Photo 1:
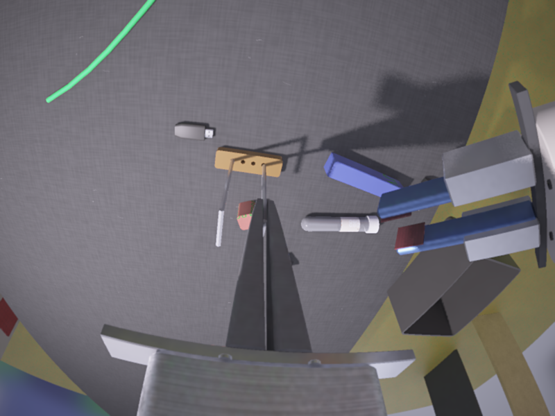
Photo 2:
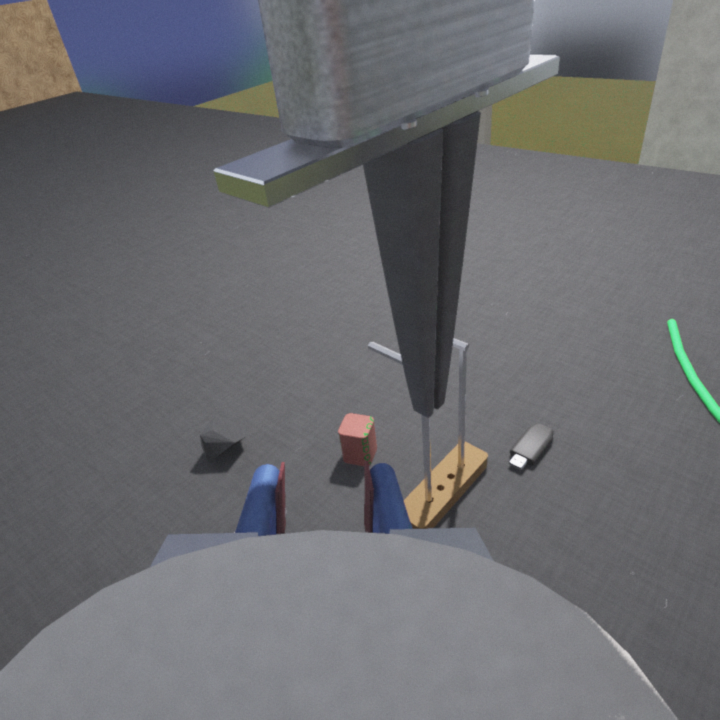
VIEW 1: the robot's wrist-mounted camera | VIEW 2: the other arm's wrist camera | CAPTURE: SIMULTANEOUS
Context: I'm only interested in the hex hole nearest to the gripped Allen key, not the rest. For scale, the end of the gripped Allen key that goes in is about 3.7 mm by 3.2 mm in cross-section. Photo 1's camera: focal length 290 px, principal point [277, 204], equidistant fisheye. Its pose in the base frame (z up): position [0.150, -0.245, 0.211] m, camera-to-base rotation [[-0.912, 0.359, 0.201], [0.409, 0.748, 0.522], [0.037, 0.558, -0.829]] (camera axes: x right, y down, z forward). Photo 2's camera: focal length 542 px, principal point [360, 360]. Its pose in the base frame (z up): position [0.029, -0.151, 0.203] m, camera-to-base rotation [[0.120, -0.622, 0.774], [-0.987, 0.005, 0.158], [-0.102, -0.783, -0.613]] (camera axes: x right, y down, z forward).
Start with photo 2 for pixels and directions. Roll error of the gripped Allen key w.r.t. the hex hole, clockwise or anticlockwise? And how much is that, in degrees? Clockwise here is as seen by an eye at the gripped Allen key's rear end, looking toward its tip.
Can't tell exactly from this view: probably between 26 degrees clockwise and 13 degrees anticlockwise. A closer look or another angle would help.
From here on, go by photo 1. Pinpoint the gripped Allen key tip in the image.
[264, 165]
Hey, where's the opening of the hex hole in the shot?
[263, 165]
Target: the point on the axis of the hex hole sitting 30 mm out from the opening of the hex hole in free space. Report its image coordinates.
[263, 181]
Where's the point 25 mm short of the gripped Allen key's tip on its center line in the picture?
[264, 179]
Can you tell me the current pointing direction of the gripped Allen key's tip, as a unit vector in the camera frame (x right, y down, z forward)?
[-0.04, -0.56, 0.83]
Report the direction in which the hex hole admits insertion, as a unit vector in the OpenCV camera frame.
[-0.04, -0.56, 0.83]
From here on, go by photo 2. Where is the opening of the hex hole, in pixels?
[429, 499]
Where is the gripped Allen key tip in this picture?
[428, 498]
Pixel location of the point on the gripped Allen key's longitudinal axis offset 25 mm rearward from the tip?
[427, 465]
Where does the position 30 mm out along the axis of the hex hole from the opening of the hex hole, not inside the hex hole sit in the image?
[428, 459]
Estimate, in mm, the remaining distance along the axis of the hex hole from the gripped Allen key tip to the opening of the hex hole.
1.0 mm
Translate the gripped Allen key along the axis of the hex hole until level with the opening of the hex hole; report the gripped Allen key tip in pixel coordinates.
[428, 500]
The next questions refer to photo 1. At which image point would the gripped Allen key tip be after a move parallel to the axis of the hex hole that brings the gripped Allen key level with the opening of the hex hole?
[264, 165]
